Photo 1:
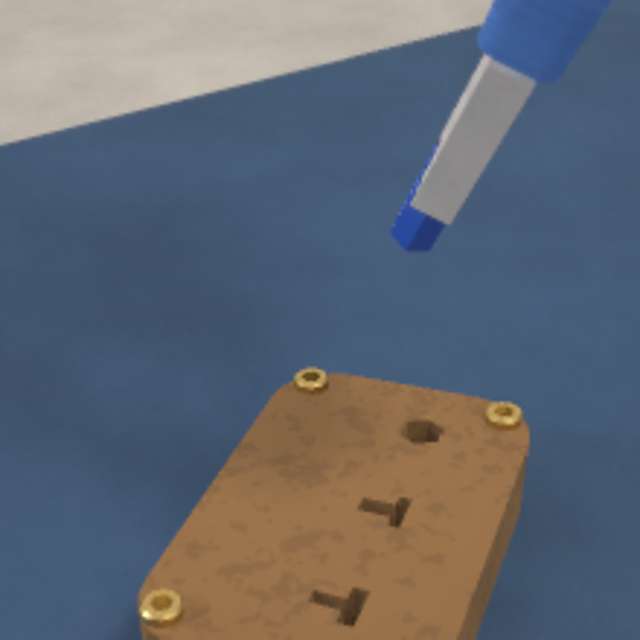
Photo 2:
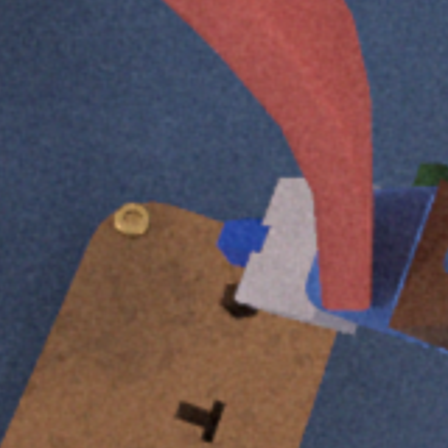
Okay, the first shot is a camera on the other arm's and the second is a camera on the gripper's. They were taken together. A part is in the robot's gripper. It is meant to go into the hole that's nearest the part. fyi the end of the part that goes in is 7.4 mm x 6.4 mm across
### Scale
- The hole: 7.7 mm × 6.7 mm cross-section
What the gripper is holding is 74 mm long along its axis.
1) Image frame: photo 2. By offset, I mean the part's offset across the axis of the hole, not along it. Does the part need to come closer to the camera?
No.

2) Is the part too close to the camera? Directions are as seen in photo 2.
Yes.

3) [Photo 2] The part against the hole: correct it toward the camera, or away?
away

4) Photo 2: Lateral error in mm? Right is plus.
-2.5 mm

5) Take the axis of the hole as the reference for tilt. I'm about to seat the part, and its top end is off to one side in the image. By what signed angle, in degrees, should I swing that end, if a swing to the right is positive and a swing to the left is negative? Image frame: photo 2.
-22°

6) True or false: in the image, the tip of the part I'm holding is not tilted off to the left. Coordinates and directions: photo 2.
False

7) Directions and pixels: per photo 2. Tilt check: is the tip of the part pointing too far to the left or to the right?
left

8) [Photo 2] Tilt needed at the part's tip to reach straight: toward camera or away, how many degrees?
Toward, 19°

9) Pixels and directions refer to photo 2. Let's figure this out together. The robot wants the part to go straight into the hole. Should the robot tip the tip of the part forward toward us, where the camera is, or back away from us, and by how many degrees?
Forward toward us, 19 degrees.

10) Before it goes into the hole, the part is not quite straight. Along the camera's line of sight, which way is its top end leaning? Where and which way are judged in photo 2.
Toward the camera
